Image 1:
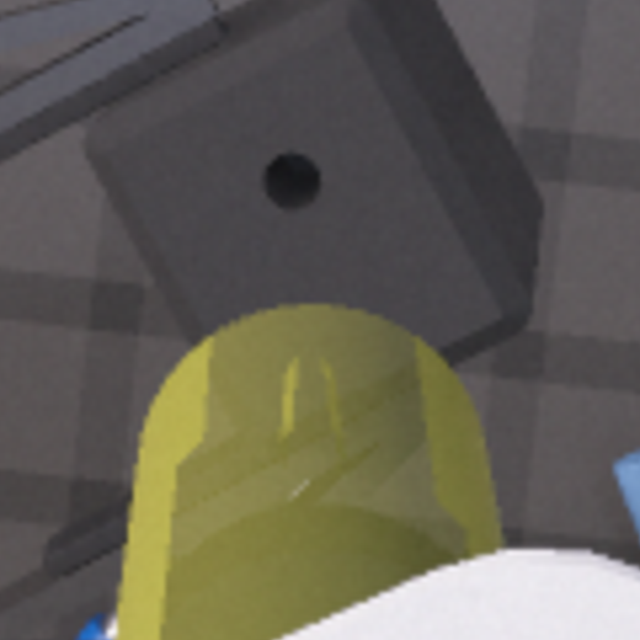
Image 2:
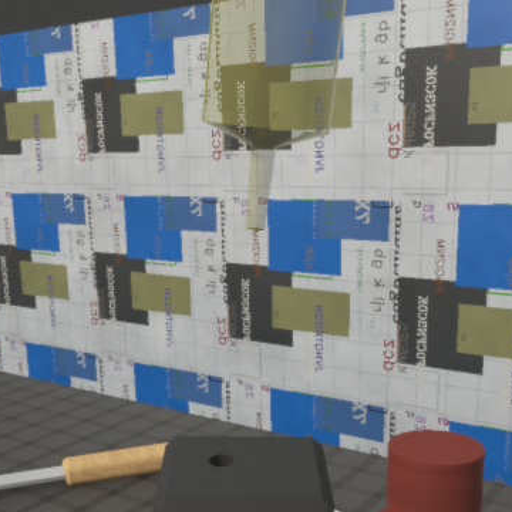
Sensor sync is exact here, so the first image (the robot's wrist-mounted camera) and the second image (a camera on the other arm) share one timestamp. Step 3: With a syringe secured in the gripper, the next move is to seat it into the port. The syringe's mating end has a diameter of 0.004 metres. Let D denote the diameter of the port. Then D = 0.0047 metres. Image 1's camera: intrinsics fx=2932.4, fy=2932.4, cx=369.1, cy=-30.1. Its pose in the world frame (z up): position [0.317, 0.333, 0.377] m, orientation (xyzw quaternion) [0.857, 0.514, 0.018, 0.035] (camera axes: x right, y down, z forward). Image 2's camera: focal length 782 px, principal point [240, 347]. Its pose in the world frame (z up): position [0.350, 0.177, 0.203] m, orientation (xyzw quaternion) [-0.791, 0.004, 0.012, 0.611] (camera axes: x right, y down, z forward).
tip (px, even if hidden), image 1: [310, 379]
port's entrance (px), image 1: [291, 181]
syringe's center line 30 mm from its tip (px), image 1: [315, 561]
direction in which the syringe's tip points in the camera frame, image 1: [-0.03, -0.20, 0.98]
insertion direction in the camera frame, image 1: [0.08, -0.15, 0.99]
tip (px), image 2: [255, 228]
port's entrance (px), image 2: [221, 460]
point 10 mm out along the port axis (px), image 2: [220, 411]
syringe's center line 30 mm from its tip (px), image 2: [274, 39]
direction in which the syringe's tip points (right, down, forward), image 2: [-0.10, 0.96, 0.28]
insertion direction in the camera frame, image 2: [0.00, 0.94, 0.35]
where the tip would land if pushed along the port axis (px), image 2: [253, 451]
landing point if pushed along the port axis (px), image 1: [365, 226]
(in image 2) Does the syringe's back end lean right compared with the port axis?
yes
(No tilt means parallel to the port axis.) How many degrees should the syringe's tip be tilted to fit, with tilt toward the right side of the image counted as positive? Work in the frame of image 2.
6°
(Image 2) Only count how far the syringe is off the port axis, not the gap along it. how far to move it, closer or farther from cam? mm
closer, 3.4 mm
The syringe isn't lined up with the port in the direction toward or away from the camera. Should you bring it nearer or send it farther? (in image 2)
Nearer
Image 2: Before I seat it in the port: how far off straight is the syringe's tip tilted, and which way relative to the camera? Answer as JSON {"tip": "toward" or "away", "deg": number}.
{"tip": "toward", "deg": 4}
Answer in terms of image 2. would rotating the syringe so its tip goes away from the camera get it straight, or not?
yes
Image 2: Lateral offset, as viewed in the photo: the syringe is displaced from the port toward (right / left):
Right
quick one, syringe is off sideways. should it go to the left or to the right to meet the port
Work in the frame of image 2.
to the left
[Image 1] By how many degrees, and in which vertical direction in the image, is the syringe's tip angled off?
3° up
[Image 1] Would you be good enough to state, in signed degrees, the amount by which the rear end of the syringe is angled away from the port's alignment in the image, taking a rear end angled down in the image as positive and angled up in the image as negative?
+3°
